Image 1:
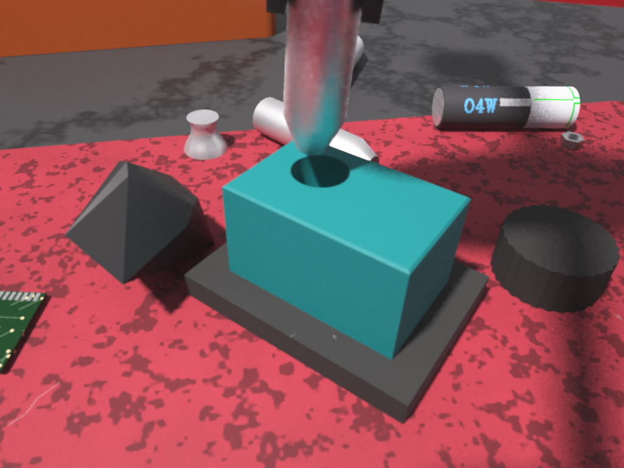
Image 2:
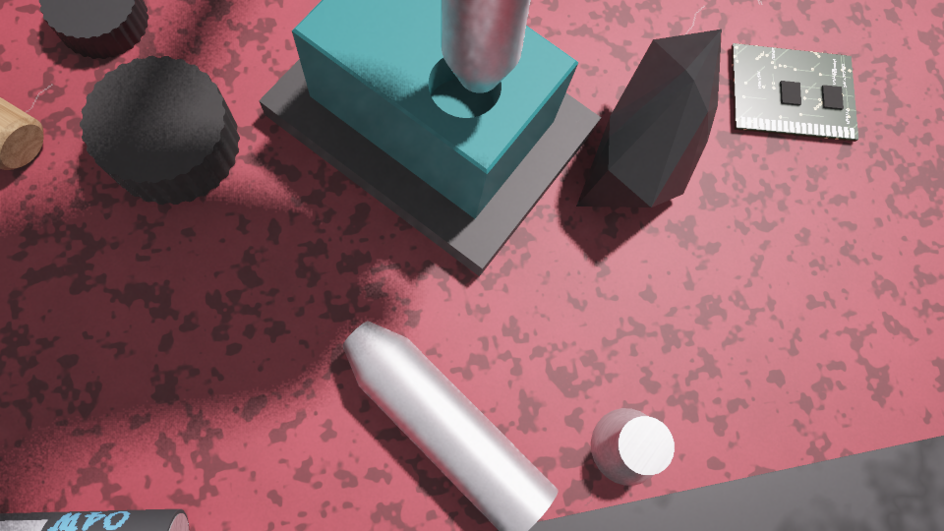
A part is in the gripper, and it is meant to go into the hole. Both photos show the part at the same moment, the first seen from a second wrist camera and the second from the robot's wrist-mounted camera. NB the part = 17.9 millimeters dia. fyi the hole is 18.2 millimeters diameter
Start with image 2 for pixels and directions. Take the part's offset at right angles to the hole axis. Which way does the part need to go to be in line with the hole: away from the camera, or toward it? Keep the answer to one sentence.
It needs to go away from the camera.
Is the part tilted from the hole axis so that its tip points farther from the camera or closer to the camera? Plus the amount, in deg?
5 degrees closer
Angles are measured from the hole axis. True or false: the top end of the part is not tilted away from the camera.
False
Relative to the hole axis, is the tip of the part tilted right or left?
right
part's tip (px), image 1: x=311, y=145
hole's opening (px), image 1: x=320, y=170
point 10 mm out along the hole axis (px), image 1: x=321, y=141
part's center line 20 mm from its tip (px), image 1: x=317, y=84
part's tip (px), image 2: x=479, y=75
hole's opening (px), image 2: x=465, y=84
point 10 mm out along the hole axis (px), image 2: x=468, y=62
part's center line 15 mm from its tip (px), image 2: x=482, y=34
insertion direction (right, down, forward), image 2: [-0.08, 0.26, 0.96]
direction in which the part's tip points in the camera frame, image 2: [-0.04, 0.35, 0.93]
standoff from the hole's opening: 0.0076 m
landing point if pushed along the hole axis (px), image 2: x=476, y=91
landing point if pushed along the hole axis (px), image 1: x=310, y=167
